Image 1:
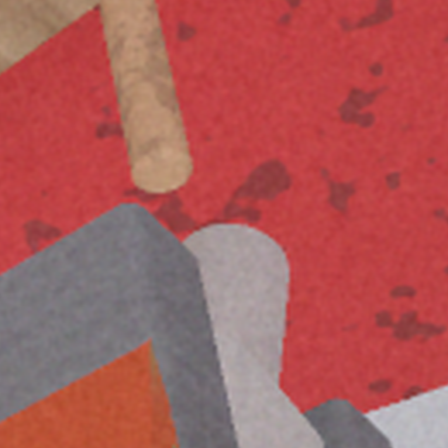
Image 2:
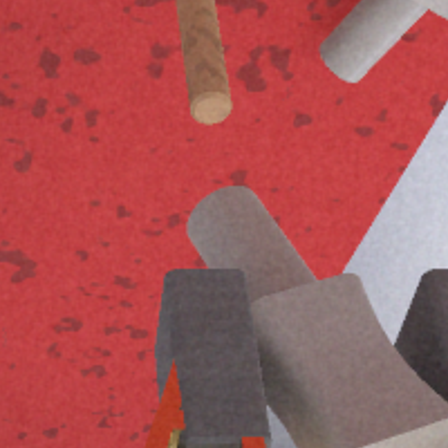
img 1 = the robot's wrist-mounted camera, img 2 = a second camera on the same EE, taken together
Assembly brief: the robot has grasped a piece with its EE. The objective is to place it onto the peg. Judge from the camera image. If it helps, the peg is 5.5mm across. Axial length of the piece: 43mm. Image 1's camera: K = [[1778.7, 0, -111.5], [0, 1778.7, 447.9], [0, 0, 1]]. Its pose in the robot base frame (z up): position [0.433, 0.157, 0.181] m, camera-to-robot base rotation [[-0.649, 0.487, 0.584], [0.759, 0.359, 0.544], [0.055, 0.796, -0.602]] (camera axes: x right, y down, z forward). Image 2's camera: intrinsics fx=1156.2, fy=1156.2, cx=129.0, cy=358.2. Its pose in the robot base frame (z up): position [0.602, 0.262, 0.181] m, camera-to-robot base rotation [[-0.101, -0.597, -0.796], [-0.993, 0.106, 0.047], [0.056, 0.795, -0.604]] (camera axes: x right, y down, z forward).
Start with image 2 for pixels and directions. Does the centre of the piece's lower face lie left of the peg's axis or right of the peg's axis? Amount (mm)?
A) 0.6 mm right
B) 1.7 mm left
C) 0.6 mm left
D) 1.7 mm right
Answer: C
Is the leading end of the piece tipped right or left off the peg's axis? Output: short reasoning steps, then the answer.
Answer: Leading end at (221, 216)
30 mm back along its center line: (336, 383)
If it were straight, that would be at (250, 411)
The difference has a component of 89.0 px right
At about 9.12 px/mm, that's 89.0 / 9.12 = 9.8 mm
Its rear end leans asin(9.8 / 30) = 19° that way, so its leading end points left
Answer: left
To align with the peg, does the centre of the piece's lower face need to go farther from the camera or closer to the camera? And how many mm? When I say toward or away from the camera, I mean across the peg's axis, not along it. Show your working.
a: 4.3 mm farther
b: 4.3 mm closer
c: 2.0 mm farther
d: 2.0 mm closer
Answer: Image 2: leading end at (221, 216), peg at (211, 110)
Image 1: leading end at (229, 270), peg at (163, 175)
Let g be the gap along the axis, d the offset away from image 2's camera, and s the offset to the right in image 2
s ≈ -0.6 mm
In image 2 it looks 13.1 mm out along the axis: 0.66 g + 0.75 d = 13.1
In image 1 it looks 9.1 mm out along the axis: 0.71 g - 0.43 d - 0.55 s = 9.1
Solving: g = 15.0 mm, d = 4.3 mm
Answer: b
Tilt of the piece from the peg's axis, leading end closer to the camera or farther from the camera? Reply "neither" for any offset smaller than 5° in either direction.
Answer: neither
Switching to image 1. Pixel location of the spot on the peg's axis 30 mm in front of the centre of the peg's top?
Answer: (217, 434)
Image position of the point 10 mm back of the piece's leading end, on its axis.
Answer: (219, 342)
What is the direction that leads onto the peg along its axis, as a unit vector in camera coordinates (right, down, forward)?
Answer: [-0.06, -0.80, 0.60]
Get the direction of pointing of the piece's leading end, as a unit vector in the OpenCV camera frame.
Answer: [0.22, -0.66, 0.72]
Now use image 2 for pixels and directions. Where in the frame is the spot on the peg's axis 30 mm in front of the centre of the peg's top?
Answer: (237, 283)
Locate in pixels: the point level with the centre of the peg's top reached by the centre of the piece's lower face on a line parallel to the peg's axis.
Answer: (210, 136)
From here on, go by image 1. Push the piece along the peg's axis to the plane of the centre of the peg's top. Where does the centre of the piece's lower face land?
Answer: (201, 149)
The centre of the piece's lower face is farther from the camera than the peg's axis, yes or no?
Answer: no
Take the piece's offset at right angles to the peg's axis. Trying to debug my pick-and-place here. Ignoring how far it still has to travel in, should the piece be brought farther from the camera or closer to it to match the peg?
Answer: Farther
